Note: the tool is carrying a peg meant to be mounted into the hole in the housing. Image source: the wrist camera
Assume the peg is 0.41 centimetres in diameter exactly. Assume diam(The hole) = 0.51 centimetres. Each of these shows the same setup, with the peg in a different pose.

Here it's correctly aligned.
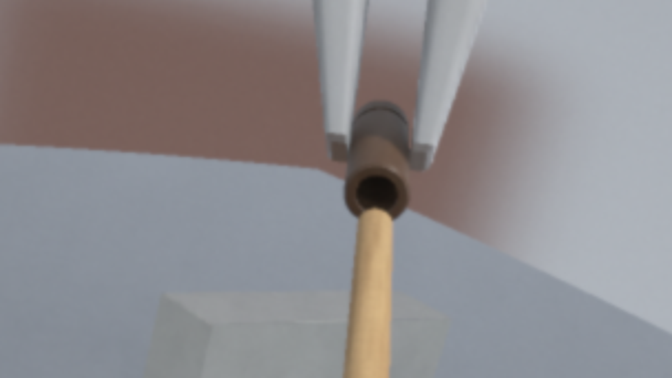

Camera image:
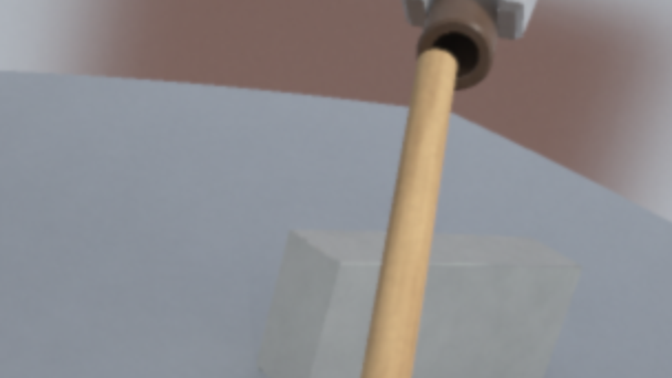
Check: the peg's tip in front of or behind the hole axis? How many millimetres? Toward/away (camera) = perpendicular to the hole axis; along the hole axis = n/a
behind, 0.5 mm
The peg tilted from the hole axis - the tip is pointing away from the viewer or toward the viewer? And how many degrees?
toward, 21 degrees
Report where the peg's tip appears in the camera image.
[436, 65]
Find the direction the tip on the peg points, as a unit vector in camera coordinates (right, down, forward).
[0.16, -0.86, 0.48]
